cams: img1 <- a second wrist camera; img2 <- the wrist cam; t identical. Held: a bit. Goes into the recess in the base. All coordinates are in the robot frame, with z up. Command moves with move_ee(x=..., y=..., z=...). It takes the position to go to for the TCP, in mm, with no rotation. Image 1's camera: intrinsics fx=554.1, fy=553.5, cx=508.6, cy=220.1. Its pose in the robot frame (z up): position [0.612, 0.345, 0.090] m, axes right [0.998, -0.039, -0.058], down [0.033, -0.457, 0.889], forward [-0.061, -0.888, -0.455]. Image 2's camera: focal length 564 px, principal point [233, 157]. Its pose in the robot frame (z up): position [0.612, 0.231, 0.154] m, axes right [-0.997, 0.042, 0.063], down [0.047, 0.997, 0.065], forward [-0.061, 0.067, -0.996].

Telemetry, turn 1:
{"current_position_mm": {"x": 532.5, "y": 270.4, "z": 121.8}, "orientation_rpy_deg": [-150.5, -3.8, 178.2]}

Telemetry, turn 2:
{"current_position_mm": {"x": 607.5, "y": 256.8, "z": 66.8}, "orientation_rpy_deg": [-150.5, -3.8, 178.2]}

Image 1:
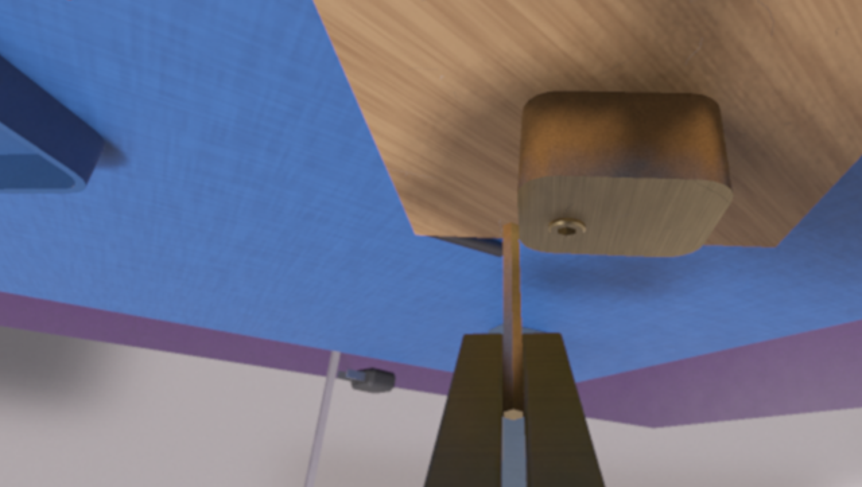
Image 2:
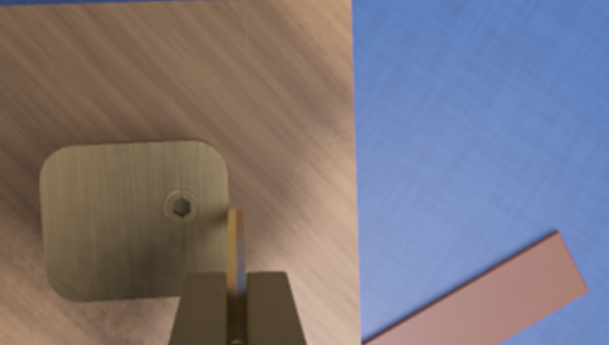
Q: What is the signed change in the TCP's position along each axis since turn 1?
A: {"x": 75.0, "y": -13.6, "z": -55.0}
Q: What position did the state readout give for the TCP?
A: {"x": 607.5, "y": 256.8, "z": 66.8}
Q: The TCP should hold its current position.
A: move_ee(x=607.5, y=256.8, z=66.8)
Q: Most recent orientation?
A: [-150.5, -3.8, 178.2]
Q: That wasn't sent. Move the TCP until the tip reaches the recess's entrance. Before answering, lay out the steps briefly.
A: Now at {"x": 607.5, "y": 256.8, "z": 66.8}
Move by {"x": 10.7, "y": -2.0, "z": -0.7}
x: 607.5 + 10.7 = 618.2
y: 256.8 - 2.0 = 254.8
z: 66.8 - 0.7 = 66.1
Final answer: move_ee(x=618.2, y=254.8, z=66.1)
